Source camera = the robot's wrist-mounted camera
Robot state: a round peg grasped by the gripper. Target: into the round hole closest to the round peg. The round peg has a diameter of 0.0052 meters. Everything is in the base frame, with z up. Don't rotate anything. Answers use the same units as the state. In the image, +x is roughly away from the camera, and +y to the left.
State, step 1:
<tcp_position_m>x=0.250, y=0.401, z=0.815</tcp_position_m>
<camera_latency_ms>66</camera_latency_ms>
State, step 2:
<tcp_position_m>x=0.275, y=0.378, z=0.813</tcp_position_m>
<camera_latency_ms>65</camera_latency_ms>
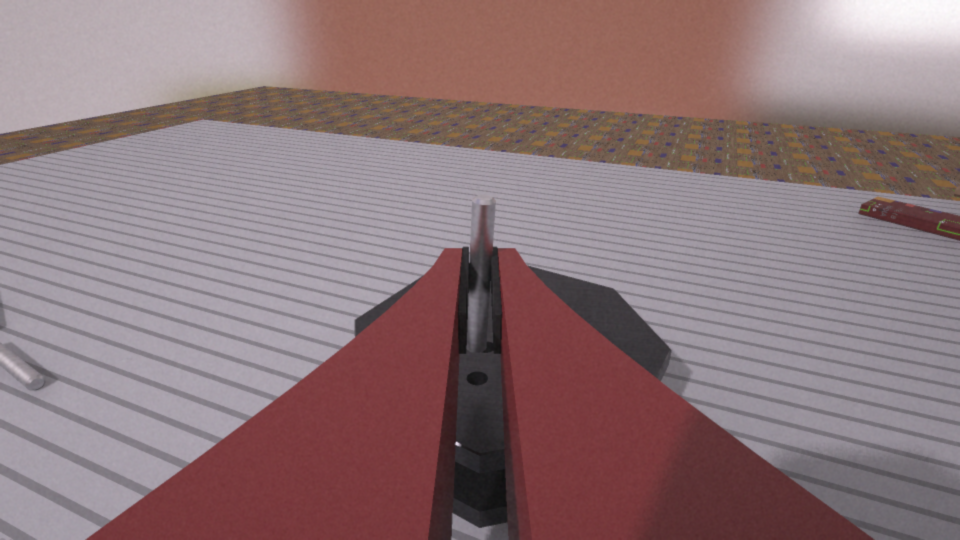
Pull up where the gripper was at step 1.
x=0.250, y=0.401, z=0.815
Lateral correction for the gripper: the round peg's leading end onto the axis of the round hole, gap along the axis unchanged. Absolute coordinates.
x=0.276, y=0.378, z=0.813
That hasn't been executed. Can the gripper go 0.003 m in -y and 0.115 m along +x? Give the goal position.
x=0.390, y=0.375, z=0.813
